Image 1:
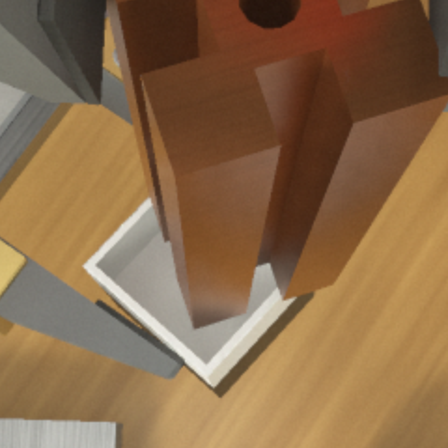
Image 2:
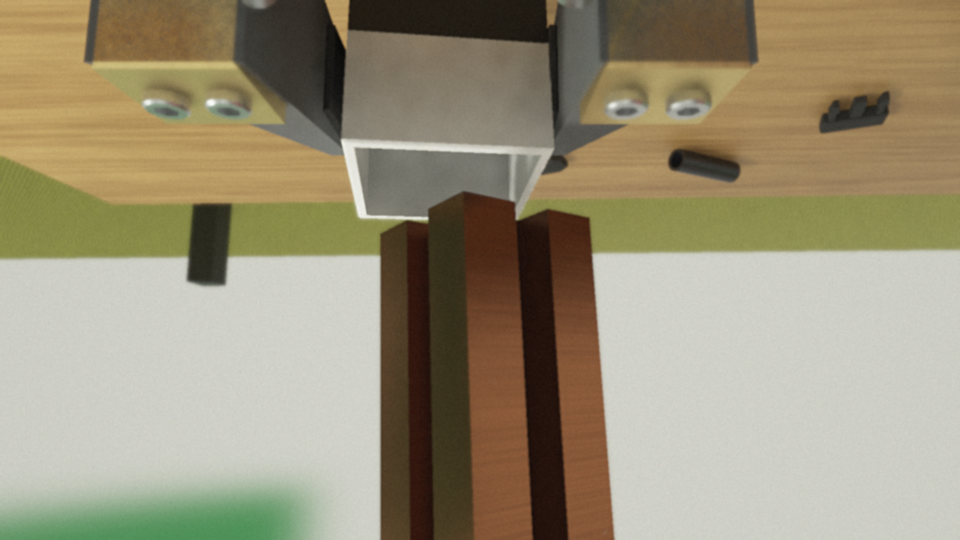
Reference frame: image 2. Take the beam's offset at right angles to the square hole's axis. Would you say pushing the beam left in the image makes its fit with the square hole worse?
No
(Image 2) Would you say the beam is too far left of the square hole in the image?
No
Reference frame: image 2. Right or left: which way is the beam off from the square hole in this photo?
It's off to the right.
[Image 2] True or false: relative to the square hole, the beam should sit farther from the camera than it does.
False
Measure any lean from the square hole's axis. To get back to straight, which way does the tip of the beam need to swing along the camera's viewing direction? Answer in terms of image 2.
Away from the camera
